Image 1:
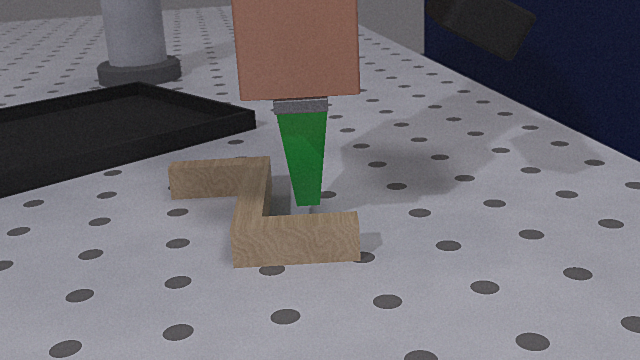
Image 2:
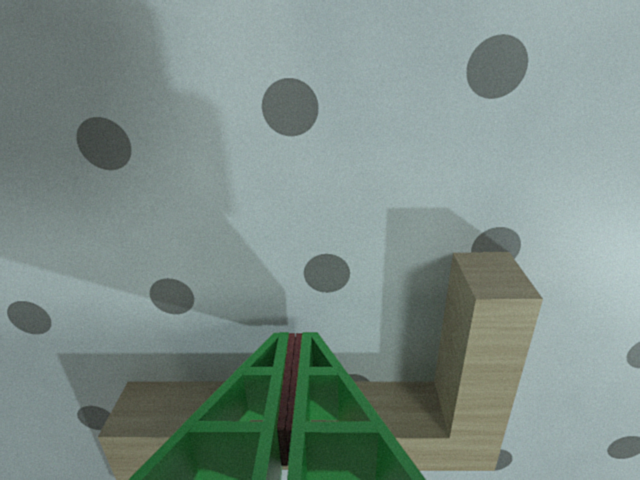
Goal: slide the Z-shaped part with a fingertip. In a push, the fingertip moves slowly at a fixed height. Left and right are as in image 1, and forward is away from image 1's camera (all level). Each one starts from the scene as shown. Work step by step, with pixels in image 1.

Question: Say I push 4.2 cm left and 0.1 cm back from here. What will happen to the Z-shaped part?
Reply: Center of mass: (254, 204)
Path: (308, 201) to (229, 206)
The line of the push goes through the center of mass.
That leaves almost no lever to turn it.
Answer: It slides along with almost no turn.

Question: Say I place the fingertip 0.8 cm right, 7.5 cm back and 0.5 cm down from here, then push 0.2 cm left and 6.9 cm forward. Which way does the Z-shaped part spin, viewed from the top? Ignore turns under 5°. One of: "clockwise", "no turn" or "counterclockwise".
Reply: Center of mass: (254, 204)
Path: (324, 275) to (320, 214)
Looking along the push, its line passes 3.5 cm right of the center of mass.
Pushing on the right turns it counterclockwise.
Answer: counterclockwise

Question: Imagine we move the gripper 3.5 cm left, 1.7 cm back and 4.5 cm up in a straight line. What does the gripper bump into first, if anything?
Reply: Path of the gripper's tip: (308, 201) to (231, 133)
Height above the table: 1.0 cm to 5.5 cm
Nothing is in the way.
Answer: Nothing
